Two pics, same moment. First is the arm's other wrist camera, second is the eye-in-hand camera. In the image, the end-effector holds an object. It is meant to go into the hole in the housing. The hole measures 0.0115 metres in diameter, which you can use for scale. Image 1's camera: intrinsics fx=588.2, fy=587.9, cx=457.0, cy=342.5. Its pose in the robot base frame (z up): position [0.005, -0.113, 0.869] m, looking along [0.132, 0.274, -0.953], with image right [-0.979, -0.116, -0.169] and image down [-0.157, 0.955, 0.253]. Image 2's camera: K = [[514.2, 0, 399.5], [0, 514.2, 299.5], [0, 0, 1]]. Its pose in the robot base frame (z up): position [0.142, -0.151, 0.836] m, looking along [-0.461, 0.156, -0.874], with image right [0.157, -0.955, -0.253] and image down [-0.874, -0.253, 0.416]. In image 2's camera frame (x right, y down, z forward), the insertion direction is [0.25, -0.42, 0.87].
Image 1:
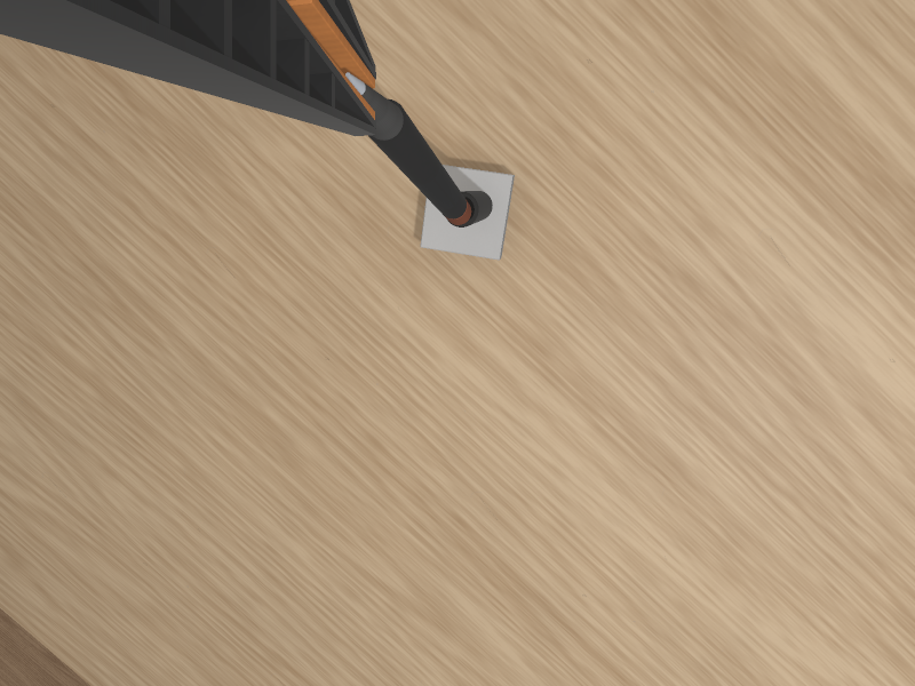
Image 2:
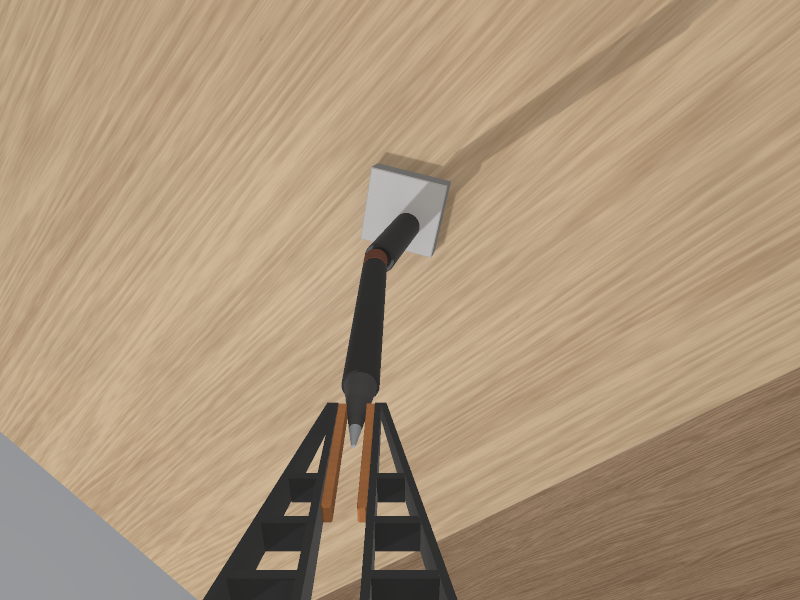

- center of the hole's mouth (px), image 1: (461, 209)
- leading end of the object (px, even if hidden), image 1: (458, 212)
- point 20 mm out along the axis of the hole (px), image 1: (452, 211)
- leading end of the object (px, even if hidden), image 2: (375, 259)
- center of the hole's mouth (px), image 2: (379, 258)
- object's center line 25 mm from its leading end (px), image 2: (373, 279)
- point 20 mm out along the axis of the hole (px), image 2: (366, 274)
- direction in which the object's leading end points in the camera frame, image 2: [0.00, -0.42, 0.91]
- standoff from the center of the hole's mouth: 2.7 mm
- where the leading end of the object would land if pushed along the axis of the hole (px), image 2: (377, 257)
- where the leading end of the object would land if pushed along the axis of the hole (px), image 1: (460, 212)
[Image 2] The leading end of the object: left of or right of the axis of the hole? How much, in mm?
left, 1.1 mm
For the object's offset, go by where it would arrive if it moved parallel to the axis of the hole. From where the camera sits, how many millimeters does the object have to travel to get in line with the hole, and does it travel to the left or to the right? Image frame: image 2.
1.1 mm, to the right
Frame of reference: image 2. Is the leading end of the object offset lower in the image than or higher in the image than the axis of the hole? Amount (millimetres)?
higher, 0.5 mm
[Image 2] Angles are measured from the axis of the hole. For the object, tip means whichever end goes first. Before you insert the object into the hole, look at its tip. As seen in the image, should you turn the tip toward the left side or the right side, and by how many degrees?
The right side, 15 degrees
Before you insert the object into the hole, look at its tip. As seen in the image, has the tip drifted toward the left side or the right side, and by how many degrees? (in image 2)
The left side, 15 degrees
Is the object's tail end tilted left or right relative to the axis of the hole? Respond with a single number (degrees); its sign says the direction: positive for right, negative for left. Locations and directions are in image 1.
-1
